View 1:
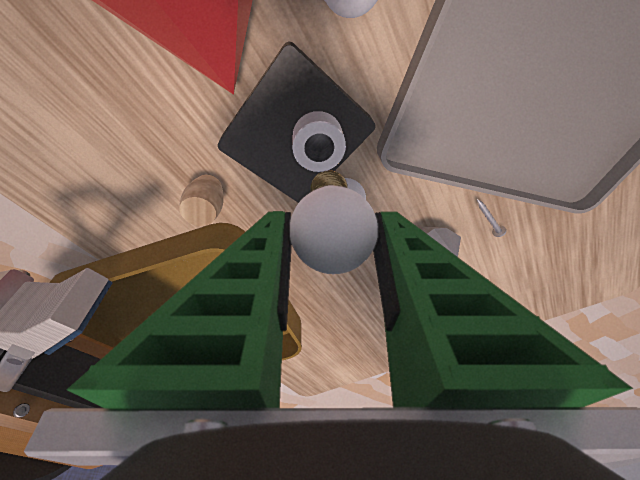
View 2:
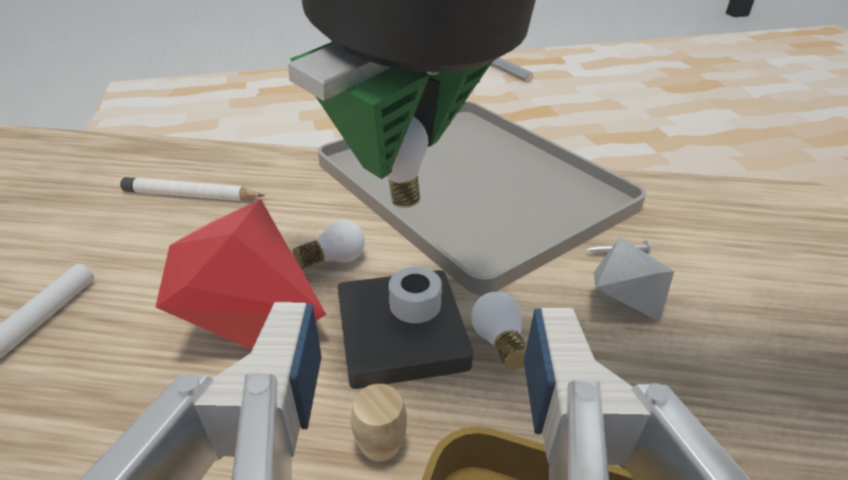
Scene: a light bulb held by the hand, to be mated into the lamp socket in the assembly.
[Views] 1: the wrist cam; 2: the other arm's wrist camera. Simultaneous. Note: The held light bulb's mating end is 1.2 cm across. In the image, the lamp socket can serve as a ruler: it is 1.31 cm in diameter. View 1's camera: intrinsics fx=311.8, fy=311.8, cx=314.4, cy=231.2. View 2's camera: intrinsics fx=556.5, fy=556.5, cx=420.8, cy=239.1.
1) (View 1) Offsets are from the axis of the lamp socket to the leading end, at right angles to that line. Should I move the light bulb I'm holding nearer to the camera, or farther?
I should move it farther.

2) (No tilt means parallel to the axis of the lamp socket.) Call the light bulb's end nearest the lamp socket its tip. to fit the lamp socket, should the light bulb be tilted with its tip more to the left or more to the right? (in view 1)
left

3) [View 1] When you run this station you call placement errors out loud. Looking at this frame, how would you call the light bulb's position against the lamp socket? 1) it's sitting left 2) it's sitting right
2

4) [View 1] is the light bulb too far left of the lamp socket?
no

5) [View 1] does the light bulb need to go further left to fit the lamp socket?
yes

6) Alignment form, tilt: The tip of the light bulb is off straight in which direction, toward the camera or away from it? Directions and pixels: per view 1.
The tip is off straight by 6° away from the camera.

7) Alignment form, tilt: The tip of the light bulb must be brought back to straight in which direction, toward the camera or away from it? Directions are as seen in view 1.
The tip must be brought back 6° toward the camera.
